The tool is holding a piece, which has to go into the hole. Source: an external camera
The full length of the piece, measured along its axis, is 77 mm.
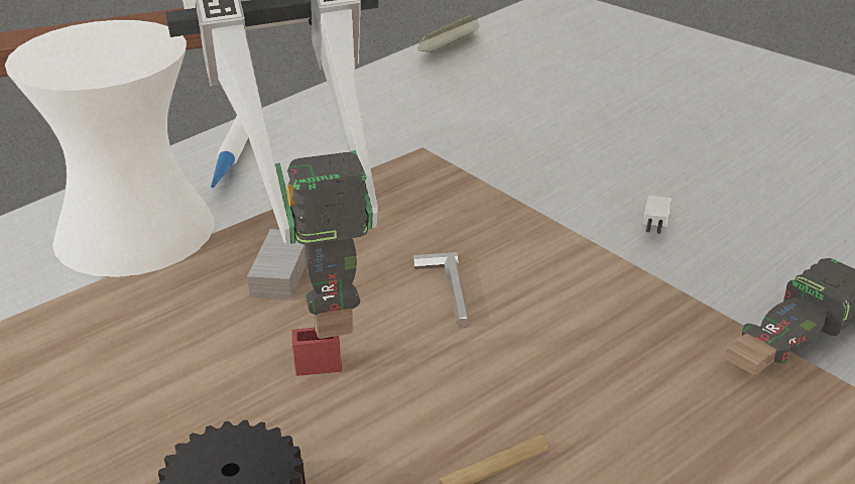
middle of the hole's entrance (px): (315,335)
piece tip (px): (334,331)
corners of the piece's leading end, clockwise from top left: (316,329), (349,324), (352,333), (318,339)
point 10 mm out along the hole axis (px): (313,314)
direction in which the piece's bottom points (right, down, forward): [-0.02, 0.81, 0.59]
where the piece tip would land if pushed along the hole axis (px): (334,332)

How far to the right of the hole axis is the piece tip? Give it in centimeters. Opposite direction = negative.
+0.76

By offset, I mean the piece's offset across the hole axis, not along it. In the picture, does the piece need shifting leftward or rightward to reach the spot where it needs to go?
It needs shifting leftward.

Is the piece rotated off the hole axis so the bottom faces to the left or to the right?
left

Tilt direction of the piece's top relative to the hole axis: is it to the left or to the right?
right

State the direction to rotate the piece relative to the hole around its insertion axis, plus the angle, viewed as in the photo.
clockwise, 9°

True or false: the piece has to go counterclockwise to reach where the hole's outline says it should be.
False.

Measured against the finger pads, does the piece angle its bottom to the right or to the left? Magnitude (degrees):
left, 3°

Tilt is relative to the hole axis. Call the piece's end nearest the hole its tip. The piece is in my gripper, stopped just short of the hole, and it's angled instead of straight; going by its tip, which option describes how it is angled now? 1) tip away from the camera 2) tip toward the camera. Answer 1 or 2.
1
